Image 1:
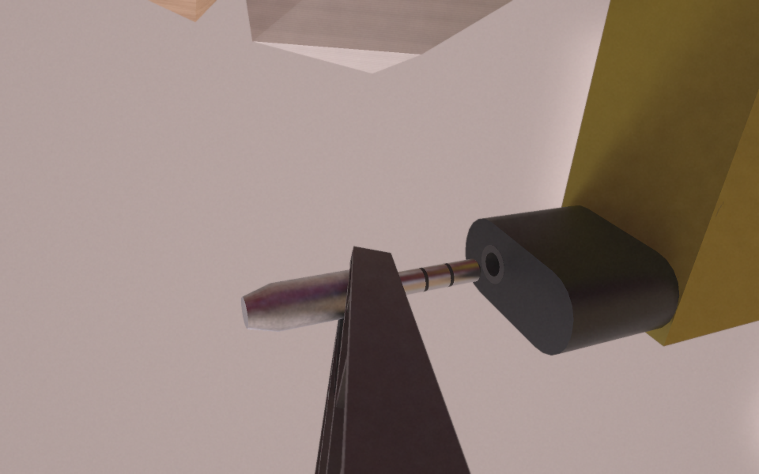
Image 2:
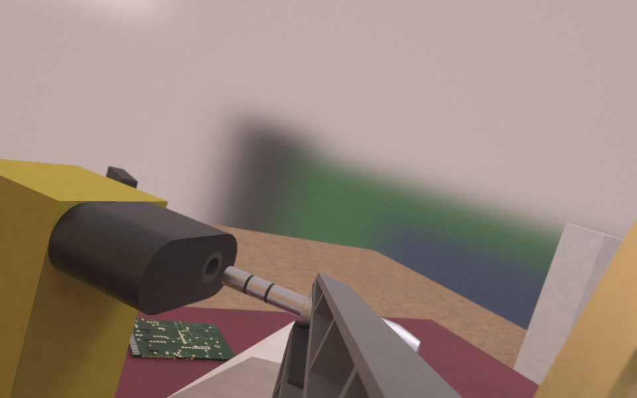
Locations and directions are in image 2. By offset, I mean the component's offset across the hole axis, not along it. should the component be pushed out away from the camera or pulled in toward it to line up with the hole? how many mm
pushed out away from the camera, 1 mm
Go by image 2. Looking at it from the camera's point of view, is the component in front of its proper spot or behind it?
front
